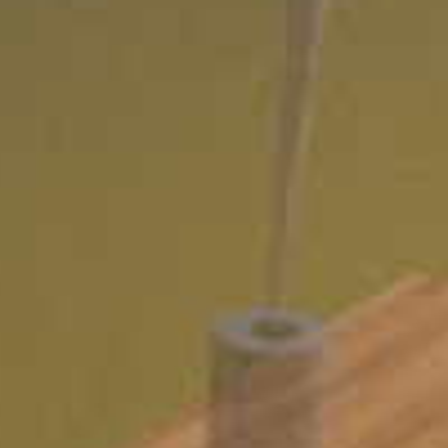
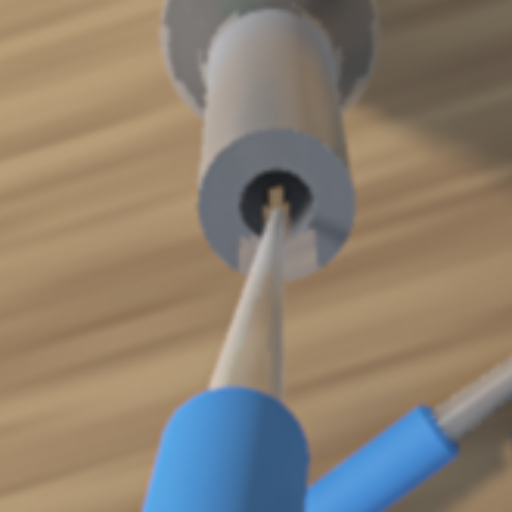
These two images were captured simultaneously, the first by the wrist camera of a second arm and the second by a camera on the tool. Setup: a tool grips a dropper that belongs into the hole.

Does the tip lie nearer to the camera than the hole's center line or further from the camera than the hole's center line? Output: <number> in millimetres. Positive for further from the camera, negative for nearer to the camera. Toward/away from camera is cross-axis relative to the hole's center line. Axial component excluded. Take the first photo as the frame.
0.1

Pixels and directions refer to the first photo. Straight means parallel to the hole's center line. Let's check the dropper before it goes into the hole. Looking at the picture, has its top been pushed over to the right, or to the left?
Right

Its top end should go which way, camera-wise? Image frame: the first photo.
Toward the camera.

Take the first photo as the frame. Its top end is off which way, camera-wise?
Away from the camera.
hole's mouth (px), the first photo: (272, 329)
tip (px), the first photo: (272, 310)
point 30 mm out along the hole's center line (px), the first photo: (290, 67)
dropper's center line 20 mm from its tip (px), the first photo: (291, 135)
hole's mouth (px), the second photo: (276, 205)
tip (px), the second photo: (278, 214)
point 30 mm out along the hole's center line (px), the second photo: (281, 314)
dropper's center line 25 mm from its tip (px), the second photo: (261, 305)
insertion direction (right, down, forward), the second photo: [-0.02, -0.27, 0.96]
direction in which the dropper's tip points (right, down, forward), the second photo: [0.03, -0.27, 0.96]
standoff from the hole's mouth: 2.3 mm
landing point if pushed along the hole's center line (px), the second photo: (277, 207)
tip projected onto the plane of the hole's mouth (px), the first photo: (271, 329)
